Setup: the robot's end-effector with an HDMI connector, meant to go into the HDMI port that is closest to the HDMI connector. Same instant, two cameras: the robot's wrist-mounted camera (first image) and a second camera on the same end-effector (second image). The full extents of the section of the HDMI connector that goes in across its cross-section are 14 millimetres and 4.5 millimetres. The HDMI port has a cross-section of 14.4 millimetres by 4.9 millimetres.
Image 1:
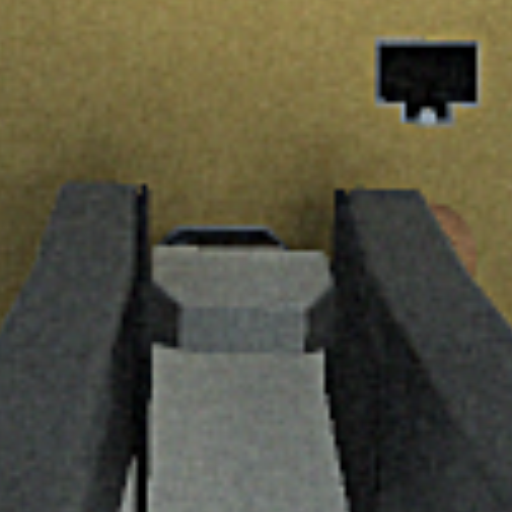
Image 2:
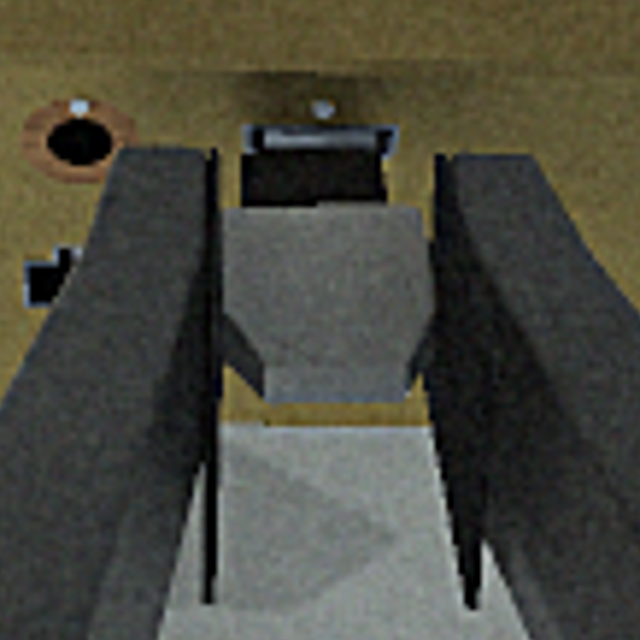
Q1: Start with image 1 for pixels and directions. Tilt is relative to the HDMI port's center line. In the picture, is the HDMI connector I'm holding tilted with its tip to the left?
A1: No
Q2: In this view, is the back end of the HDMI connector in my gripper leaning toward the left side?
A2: Yes
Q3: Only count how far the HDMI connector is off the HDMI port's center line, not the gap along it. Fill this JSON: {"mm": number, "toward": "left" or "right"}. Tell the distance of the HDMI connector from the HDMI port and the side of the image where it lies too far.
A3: {"mm": 1.3, "toward": "right"}
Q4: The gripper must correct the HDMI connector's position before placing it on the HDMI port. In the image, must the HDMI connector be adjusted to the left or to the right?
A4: To the left
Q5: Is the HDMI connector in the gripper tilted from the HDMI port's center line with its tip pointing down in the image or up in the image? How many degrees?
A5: Up, 4.3 degrees
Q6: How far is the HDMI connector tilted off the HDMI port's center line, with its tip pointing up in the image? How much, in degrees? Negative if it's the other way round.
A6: 4.3
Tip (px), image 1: [235, 258]
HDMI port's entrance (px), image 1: [222, 251]
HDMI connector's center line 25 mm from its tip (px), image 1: [241, 322]
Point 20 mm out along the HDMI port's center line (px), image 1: [234, 285]
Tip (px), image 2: [308, 167]
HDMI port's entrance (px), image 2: [320, 146]
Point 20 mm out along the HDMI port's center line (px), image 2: [330, 304]
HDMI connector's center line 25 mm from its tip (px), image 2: [332, 361]
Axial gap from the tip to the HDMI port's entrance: 3.1 mm
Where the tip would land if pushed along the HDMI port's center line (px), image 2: [307, 144]
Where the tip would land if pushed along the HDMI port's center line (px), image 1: [233, 253]
